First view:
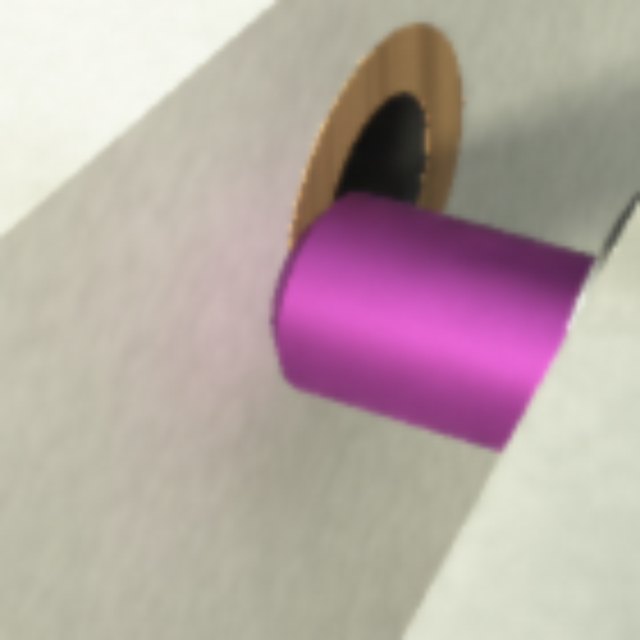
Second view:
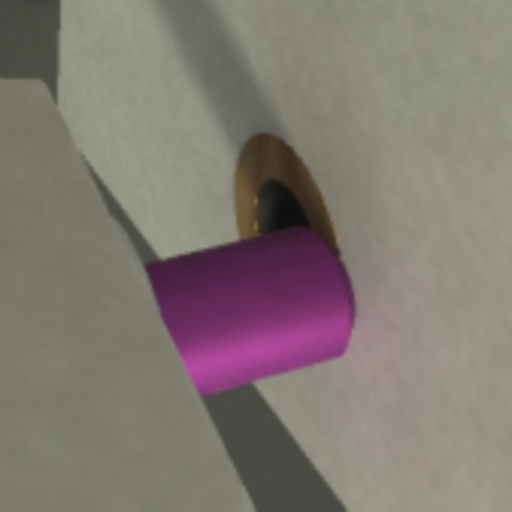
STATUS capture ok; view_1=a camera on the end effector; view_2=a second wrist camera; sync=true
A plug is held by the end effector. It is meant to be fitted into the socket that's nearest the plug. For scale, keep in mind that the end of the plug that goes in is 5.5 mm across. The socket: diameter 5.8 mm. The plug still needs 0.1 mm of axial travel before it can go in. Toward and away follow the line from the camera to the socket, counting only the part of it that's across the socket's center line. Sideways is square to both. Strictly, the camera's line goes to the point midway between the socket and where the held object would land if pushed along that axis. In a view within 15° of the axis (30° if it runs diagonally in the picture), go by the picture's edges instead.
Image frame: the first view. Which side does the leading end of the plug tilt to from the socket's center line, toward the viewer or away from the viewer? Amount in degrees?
0 degrees
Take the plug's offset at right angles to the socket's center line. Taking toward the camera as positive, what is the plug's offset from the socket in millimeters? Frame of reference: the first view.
3 mm
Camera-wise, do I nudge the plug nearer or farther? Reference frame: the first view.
farther
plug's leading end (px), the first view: (308, 282)
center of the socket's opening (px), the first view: (378, 188)
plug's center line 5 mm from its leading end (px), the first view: (451, 324)
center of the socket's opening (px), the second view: (287, 242)
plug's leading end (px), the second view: (331, 287)
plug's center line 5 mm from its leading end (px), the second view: (236, 312)
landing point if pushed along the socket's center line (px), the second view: (334, 286)
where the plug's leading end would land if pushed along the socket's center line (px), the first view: (304, 281)
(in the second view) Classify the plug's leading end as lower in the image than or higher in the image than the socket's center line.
lower
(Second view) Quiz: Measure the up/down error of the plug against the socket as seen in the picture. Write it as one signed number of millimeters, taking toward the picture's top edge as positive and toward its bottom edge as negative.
-2 mm
